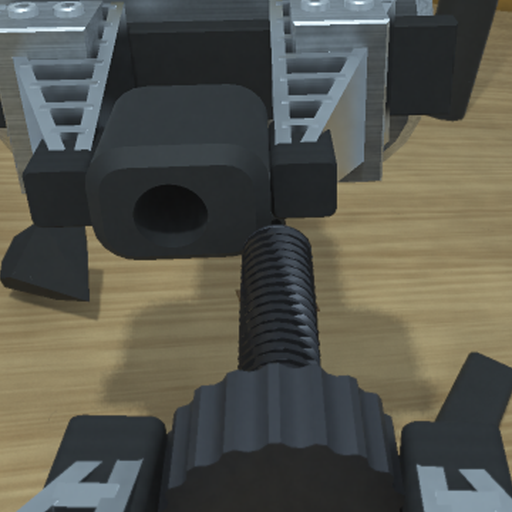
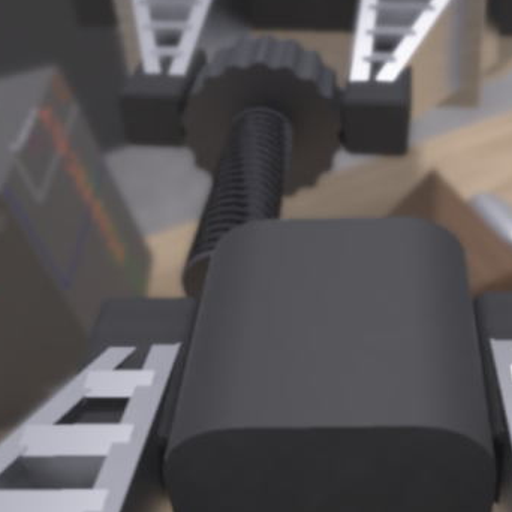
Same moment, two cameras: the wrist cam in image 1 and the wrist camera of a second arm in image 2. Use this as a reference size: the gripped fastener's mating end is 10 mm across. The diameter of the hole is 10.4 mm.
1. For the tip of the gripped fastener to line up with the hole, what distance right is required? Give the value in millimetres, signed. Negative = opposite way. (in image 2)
14

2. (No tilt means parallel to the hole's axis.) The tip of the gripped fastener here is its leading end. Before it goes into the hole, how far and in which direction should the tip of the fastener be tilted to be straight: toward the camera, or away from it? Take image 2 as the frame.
5.1° away from the camera

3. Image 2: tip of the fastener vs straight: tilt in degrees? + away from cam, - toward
-5.1°

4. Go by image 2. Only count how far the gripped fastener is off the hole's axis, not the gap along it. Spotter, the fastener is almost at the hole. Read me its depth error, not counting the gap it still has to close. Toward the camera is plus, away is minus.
-7 mm

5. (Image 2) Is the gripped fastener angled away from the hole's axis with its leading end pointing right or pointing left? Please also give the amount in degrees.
1.4° left
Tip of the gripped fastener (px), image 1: x=276, y=250
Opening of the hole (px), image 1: x=170, y=216
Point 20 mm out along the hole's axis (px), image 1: x=154, y=307
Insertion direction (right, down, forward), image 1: [-0.07, -0.49, 0.87]
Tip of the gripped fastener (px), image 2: x=223, y=286
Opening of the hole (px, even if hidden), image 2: x=352, y=274
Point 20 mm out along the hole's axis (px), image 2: x=355, y=153
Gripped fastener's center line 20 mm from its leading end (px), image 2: x=250, y=180
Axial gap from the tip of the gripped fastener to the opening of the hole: 3 mm
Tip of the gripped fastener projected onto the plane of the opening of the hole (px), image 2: x=219, y=306
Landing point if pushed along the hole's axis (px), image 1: x=276, y=239
